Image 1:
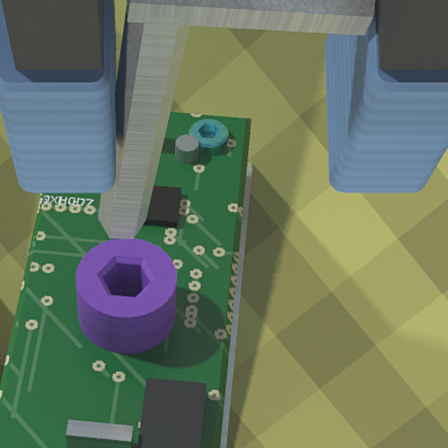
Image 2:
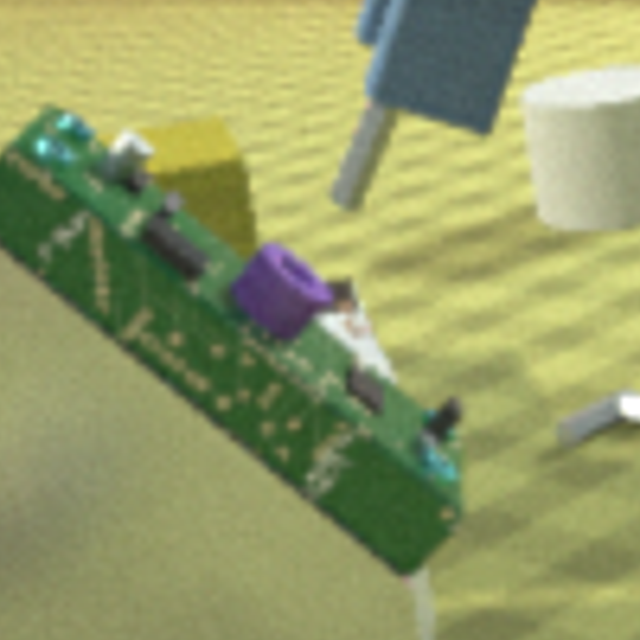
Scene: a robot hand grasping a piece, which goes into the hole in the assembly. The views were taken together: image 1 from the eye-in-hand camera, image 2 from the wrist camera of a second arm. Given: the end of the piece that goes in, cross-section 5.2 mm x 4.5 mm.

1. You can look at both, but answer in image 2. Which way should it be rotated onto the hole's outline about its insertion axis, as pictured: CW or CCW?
CW
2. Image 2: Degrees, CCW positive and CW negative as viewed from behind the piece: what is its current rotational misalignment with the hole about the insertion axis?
7°
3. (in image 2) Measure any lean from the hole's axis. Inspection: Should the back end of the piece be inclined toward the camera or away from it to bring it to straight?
The back end should be inclined 9° away from the camera.
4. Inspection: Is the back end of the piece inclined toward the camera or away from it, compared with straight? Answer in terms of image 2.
The back end is inclined 9° toward the camera.
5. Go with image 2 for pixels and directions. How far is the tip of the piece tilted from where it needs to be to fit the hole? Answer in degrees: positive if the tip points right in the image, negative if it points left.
+16°
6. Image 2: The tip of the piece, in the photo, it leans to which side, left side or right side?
right
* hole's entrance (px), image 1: [126, 276]
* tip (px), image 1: [121, 220]
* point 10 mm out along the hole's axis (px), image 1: [125, 219]
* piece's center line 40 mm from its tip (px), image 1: [157, 20]
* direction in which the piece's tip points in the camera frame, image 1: [-0.08, 0.26, 0.96]
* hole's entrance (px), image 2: [297, 271]
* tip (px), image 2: [343, 202]
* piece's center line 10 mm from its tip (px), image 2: [370, 137]
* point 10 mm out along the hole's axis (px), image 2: [344, 216]
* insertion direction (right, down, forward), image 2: [-0.63, 0.76, 0.14]
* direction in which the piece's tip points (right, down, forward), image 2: [-0.35, 0.90, 0.25]
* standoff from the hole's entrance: 11.3 mm
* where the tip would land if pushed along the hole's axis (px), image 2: [290, 265]
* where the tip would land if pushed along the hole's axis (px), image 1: [122, 285]
